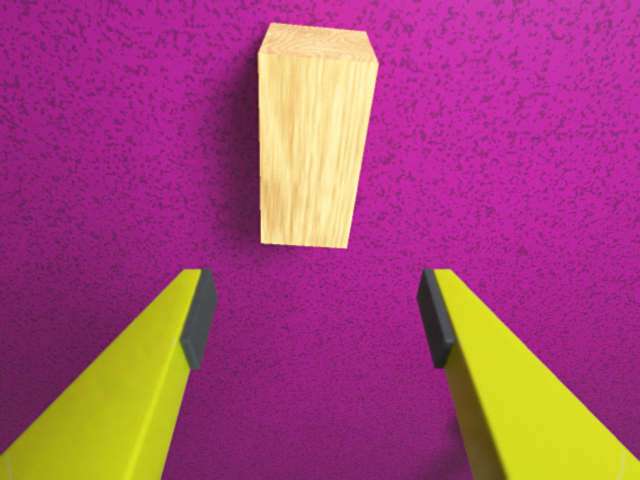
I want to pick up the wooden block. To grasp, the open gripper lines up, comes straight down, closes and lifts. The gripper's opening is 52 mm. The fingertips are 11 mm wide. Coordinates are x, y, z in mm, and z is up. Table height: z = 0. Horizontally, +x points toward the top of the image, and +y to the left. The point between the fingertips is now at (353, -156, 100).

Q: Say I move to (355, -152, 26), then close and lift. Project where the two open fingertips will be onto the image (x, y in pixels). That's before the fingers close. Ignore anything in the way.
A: (242, 143) and (373, 143)

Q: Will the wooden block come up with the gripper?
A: Yes.
